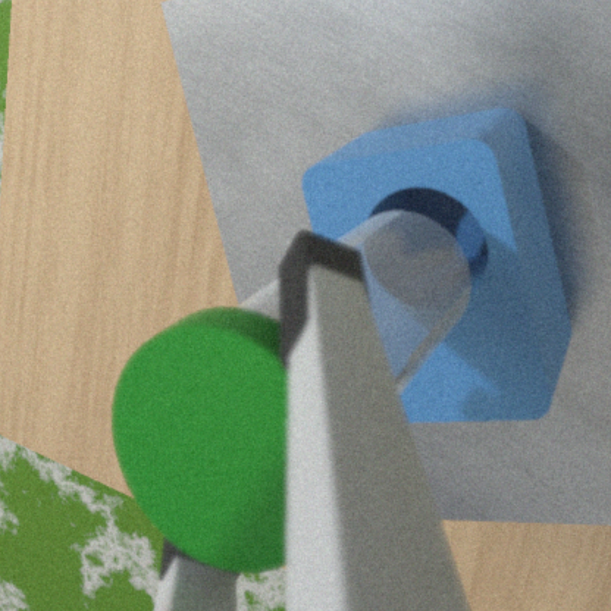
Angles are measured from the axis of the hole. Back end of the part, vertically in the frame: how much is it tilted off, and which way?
4°, up
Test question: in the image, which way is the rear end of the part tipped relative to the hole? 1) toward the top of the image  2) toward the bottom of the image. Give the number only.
1
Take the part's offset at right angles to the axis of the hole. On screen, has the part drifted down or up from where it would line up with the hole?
Down
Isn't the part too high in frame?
No
